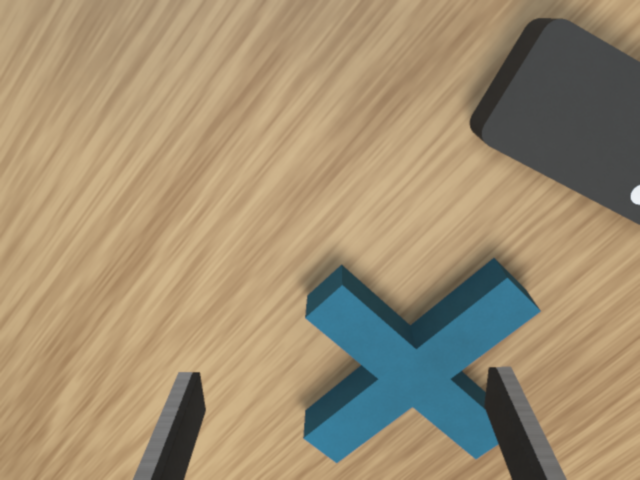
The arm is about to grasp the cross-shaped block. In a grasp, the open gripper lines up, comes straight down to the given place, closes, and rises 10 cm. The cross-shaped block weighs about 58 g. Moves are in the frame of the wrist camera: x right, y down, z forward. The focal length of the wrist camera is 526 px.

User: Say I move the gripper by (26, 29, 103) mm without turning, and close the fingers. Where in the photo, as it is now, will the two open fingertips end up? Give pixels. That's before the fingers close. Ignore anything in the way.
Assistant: (317, 389) and (469, 387)

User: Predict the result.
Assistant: A finger hits the cross-shaped block on the way in.

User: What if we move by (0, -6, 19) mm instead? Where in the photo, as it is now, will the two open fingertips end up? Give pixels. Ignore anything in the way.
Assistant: (219, 347) and (462, 343)

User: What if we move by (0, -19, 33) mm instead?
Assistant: (228, 294) and (449, 289)

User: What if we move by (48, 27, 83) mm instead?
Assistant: (374, 399) and (542, 397)
